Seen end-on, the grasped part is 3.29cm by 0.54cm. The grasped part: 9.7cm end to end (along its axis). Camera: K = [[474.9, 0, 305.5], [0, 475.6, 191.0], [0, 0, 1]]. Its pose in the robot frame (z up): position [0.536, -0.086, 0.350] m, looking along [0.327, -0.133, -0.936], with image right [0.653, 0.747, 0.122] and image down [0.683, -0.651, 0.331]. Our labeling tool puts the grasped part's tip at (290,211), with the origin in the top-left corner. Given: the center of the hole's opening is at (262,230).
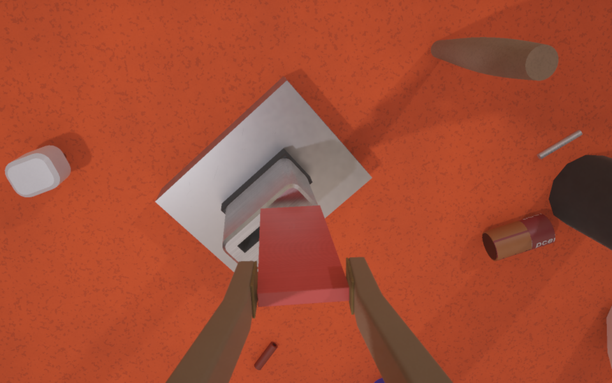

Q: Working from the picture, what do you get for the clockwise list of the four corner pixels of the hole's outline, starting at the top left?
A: (236,245), (280,207), (288,215), (244,253)
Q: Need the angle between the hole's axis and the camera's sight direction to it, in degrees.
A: 24
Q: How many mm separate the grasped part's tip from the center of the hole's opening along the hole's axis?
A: 7.1 mm
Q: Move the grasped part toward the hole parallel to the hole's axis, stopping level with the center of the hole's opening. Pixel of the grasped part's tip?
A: (289,206)
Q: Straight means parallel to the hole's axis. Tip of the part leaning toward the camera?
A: No
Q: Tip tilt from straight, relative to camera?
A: 4° away from the camera.
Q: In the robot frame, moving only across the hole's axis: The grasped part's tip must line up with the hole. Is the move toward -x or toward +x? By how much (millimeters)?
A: 0.3 mm +x
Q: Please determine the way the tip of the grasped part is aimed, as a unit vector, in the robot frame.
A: [0.07, -0.01, -1.00]
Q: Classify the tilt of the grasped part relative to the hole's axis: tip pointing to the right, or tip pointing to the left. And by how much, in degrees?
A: 2° right
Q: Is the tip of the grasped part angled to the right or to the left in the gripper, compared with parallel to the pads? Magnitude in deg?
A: 3° left
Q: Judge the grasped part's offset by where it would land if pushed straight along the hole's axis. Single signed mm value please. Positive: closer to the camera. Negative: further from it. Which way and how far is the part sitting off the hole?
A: 11.8
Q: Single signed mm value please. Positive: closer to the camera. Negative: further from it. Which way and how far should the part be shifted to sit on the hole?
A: -11.8
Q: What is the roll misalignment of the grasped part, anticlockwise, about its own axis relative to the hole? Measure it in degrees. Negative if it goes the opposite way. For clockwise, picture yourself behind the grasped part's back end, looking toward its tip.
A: -40
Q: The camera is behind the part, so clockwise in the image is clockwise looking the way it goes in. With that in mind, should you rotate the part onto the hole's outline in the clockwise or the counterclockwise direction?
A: Rotate it in the counterclockwise direction.
